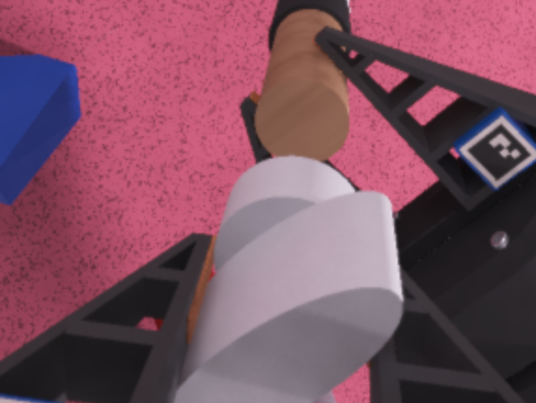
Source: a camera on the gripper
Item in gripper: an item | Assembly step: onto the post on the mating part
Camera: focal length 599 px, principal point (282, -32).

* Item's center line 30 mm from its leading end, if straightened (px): (284, 324)
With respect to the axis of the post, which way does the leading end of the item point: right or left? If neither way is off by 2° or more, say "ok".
ok
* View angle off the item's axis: 37°
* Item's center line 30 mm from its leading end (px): (280, 324)
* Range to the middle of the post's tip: 16.6 cm
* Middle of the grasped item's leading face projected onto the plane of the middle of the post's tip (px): (300, 151)
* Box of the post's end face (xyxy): [254, 78, 349, 164]
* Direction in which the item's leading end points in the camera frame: [0.10, -0.24, 0.96]
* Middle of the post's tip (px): (301, 122)
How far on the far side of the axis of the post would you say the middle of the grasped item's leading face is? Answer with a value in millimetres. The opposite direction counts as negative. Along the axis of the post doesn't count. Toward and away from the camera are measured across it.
9
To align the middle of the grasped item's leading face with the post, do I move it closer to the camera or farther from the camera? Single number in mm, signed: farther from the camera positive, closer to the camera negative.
-9
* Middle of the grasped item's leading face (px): (294, 216)
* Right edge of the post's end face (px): (349, 127)
